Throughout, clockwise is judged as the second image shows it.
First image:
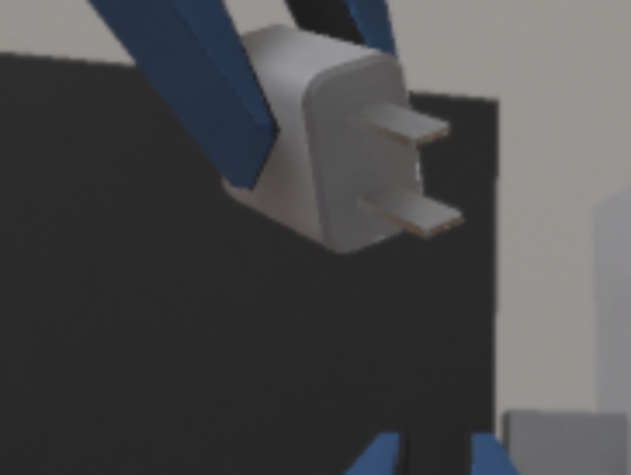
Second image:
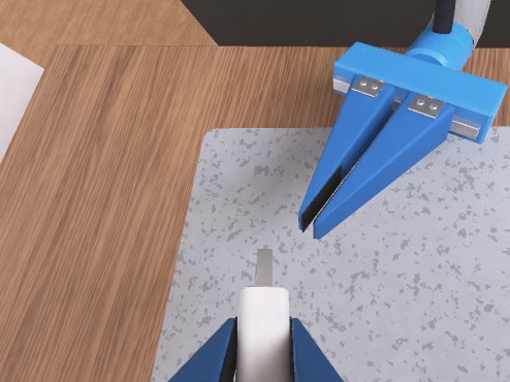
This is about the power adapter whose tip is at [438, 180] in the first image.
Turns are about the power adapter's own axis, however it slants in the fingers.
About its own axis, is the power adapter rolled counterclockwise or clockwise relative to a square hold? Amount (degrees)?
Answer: clockwise, 6°
